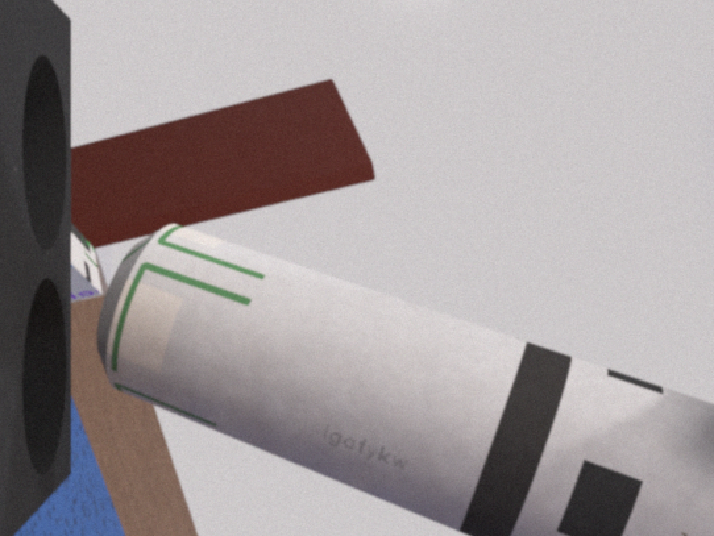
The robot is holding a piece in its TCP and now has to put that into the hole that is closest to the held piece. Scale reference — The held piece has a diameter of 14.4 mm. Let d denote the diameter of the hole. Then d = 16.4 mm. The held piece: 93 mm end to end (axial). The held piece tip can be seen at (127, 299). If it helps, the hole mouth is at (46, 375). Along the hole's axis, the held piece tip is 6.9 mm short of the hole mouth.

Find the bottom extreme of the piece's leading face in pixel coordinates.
(107, 360)
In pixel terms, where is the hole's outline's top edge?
(48, 278)
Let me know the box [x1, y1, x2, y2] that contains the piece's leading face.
[96, 239, 156, 360]
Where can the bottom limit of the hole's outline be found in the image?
(44, 474)
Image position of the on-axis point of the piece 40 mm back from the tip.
(652, 495)
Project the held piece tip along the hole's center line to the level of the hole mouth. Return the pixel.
(47, 299)
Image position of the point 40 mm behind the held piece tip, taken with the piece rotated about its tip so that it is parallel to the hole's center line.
(654, 305)
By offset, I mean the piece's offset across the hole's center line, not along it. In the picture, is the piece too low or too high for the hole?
It's too high in the picture.
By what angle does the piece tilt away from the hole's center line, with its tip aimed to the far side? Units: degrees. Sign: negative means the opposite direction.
12
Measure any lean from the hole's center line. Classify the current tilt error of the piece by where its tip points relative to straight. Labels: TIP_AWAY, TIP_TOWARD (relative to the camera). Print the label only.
TIP_AWAY
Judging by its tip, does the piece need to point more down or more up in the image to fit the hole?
down
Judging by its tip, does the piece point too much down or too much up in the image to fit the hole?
up
